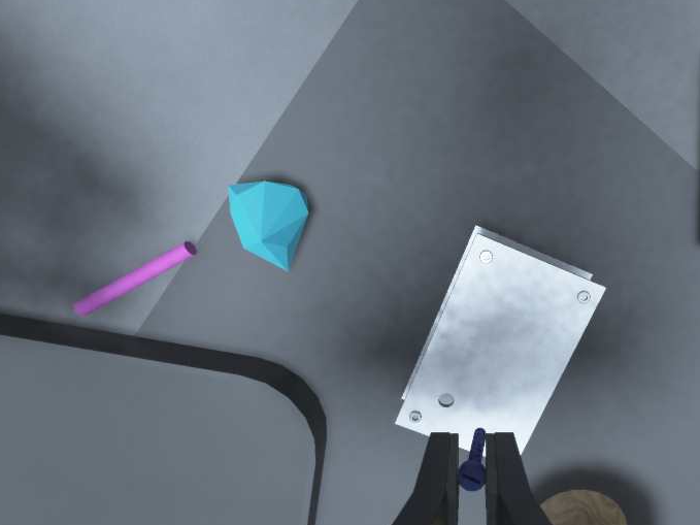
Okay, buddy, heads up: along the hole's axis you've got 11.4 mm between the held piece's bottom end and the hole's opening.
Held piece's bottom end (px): (480, 433)
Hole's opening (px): (446, 400)
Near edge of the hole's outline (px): (446, 393)
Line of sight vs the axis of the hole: 30°
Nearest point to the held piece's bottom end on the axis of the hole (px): (444, 418)
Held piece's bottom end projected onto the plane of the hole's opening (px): (479, 414)
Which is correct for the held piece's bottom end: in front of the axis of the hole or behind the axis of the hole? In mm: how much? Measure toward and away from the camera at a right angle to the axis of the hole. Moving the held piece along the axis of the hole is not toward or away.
Behind, 5 mm
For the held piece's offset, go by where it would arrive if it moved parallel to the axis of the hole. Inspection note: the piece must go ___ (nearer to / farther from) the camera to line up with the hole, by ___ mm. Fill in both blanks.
Nearer to, 5 mm
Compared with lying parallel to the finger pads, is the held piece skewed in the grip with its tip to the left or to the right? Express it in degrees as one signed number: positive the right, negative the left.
6
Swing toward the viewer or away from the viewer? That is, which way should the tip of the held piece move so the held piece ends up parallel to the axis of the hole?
Toward
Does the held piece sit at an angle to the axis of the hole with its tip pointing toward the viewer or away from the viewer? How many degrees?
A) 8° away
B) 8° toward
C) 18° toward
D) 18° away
A
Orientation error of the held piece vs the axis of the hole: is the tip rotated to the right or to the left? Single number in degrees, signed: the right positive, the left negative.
7
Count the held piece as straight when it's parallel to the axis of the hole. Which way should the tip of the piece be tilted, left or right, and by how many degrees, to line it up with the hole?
Left, 7 degrees
